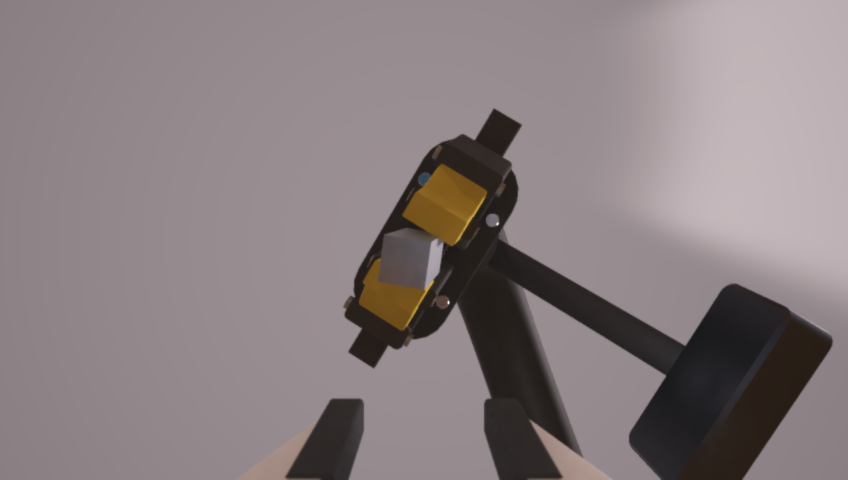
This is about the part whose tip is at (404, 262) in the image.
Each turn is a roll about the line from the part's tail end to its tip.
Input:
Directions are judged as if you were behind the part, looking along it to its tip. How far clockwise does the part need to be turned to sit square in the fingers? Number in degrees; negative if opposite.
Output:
-23
